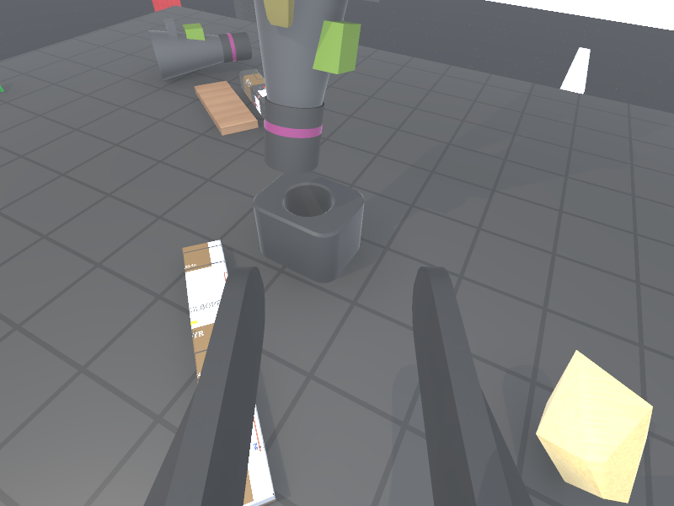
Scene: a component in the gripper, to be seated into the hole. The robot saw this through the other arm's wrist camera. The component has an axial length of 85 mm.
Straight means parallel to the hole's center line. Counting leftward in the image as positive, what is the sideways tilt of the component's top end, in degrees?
-6.4°
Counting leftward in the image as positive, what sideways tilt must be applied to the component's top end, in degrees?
6.4°
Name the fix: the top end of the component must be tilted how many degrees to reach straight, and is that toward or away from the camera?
11.9 degrees toward the camera
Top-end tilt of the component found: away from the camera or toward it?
The top end is tilted 11.9° away from the camera.
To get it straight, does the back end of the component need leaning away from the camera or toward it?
Toward the camera
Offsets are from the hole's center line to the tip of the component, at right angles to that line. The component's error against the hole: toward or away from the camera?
Toward
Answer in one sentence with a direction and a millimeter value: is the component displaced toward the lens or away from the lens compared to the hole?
It is displaced 5 mm toward the lens.
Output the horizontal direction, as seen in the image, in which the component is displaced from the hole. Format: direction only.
left
